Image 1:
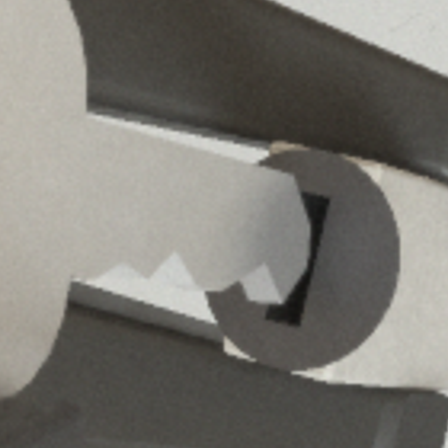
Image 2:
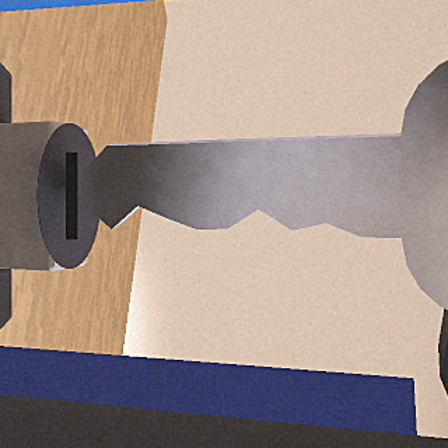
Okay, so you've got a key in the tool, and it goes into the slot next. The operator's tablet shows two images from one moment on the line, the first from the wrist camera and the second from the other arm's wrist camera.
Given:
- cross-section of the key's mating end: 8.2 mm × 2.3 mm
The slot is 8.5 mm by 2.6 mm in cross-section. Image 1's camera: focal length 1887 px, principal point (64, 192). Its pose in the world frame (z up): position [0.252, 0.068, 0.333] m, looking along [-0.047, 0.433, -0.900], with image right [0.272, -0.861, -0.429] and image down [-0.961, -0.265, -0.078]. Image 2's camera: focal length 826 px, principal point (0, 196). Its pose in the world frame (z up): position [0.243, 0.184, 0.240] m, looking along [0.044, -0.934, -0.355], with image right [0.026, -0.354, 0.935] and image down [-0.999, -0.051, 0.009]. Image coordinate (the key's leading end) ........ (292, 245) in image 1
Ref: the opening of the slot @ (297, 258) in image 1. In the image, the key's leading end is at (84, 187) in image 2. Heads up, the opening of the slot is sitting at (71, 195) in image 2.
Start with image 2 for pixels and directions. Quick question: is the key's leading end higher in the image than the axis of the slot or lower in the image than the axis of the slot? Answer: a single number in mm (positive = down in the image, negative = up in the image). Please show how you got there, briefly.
Tip at (84, 187), slot at (71, 195)
Gap along the axis ≈ 1.3 mm
Pushed straight in, it lands at (71, 187)
Its miss has a component of 8.1 px up in the image
Scale that way ≈ 10.24 px/mm
Offset = 8.1 / 10.24 = 0.8 mm
So: -0.8
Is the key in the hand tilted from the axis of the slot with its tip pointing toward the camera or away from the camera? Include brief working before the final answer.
If it were straight, the key would be seen about 65° from end-on
It's seen about 67° from end-on
Its rear end leans 67 - 65 = 2° away from the camera, so its tip points toward the camera
So: toward
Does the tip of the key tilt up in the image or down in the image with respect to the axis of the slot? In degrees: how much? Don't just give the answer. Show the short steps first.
Tip at (84, 187)
30 mm back along its center line: (433, 185)
If it were straight, that would be at (433, 185)
The difference has a component of 0.8 px up in the image
At about 12.67 px/mm, that's 0.8 / 12.67 = 0.1 mm
Its rear end leans asin(0.1 / 30) = 0° that way
So: 0°
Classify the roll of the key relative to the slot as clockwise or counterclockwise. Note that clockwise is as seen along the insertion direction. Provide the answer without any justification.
counterclockwise
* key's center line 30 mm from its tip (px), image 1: (26, 188)
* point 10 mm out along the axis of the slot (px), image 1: (219, 243)
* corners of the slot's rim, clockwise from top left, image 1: (296, 189), (331, 197), (299, 328), (265, 319)
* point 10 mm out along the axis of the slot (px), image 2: (170, 195)
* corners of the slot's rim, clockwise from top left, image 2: (65, 151), (77, 152), (77, 239), (65, 240)
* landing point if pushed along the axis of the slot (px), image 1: (302, 247)
